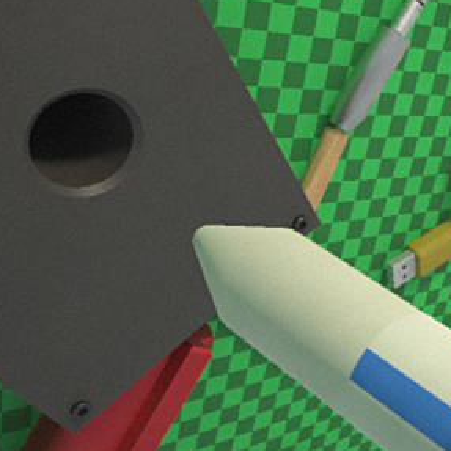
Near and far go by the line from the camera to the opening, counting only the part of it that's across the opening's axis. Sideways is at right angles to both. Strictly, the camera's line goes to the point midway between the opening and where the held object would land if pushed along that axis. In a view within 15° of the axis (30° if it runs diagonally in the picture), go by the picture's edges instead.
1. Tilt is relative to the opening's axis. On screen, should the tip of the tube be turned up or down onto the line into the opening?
up
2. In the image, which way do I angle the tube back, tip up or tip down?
Tip up
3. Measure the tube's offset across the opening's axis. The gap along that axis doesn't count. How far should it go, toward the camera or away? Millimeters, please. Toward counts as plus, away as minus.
+3.1 mm
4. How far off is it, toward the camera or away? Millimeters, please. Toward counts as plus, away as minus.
-3.1 mm
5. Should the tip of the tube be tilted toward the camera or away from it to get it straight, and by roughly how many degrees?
Away from the camera, 2°
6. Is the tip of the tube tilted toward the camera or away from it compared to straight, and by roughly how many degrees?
Toward the camera, 2°
